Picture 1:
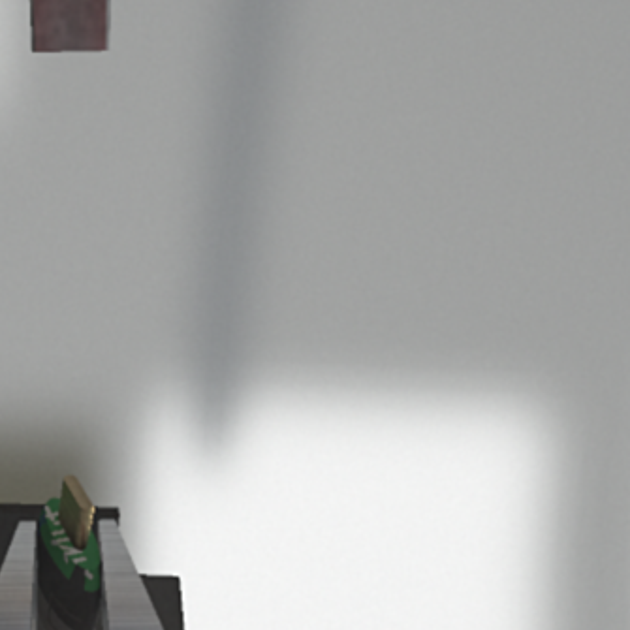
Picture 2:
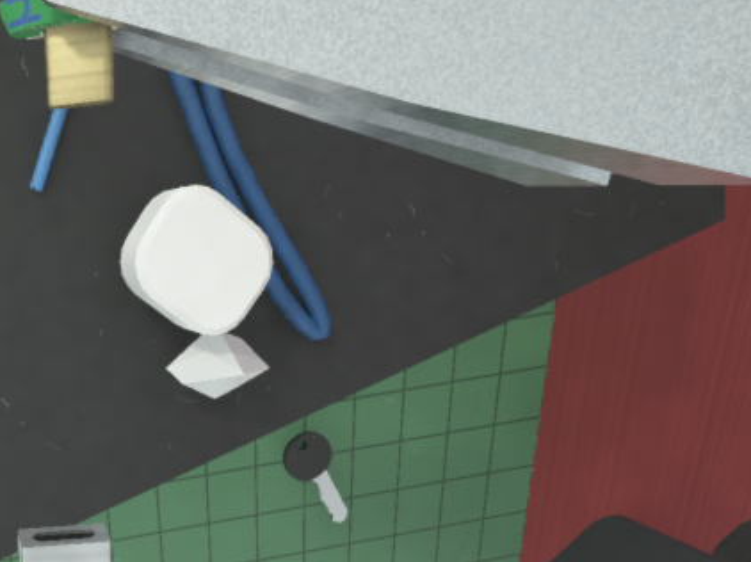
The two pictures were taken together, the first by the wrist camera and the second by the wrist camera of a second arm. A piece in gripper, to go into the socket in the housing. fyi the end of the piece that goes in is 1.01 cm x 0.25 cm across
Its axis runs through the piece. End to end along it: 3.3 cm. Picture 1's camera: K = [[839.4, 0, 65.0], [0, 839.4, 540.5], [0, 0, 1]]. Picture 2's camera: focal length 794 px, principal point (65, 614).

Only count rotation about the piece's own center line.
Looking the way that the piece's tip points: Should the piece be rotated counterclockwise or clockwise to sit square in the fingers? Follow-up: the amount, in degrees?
21 degrees counterclockwise
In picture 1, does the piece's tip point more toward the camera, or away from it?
toward
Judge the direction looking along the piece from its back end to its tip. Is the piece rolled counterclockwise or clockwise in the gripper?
clockwise
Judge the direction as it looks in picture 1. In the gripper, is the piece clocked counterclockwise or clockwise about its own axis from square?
counterclockwise
